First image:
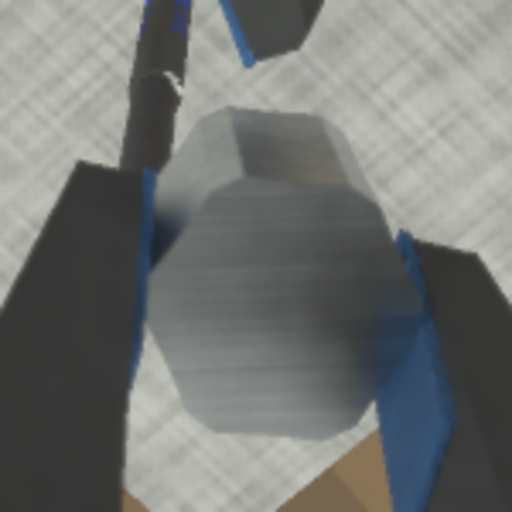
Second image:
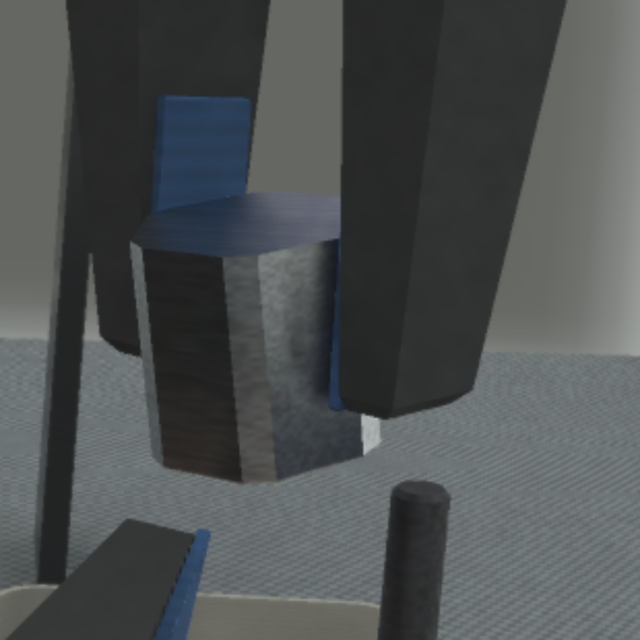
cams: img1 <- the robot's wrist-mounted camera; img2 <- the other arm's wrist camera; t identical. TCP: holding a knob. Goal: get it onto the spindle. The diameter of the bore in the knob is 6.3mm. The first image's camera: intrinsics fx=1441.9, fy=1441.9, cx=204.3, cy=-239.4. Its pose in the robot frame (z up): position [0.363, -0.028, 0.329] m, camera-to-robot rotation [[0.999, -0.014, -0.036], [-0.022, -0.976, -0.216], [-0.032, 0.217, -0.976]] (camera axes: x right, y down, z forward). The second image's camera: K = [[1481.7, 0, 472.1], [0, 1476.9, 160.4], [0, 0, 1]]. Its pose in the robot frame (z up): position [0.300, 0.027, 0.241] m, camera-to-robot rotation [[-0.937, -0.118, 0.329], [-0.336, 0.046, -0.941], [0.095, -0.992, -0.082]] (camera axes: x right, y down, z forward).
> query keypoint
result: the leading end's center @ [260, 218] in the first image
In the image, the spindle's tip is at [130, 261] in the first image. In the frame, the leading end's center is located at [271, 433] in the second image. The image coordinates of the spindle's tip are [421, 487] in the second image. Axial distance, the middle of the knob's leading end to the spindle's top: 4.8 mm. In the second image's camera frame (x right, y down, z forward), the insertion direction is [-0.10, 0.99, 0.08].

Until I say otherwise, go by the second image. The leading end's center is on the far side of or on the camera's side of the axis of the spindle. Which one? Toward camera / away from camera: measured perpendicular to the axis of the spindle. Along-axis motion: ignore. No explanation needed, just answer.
camera's side
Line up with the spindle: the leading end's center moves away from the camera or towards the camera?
away
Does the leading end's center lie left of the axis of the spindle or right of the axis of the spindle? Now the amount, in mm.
15 mm left
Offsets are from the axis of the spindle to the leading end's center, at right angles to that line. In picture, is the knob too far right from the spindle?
No
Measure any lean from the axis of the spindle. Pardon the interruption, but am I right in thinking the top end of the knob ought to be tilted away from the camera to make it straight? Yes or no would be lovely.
Yes
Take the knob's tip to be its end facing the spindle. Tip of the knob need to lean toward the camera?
Yes
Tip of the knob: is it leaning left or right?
Right.
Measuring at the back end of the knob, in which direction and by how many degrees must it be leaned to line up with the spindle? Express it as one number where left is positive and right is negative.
-9°
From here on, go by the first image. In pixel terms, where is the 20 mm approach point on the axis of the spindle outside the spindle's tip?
[112, 386]
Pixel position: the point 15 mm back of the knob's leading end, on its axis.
[275, 278]
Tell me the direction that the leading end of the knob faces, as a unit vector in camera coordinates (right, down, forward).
[-0.05, -0.03, 1.00]
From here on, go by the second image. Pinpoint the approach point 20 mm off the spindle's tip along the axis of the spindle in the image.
[440, 290]
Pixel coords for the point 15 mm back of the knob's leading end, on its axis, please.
[258, 287]
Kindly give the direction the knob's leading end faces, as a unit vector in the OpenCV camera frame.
[0.05, 0.97, 0.22]
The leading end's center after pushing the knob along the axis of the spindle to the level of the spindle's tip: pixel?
[266, 481]
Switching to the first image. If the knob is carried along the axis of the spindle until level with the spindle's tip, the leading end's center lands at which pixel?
[260, 193]
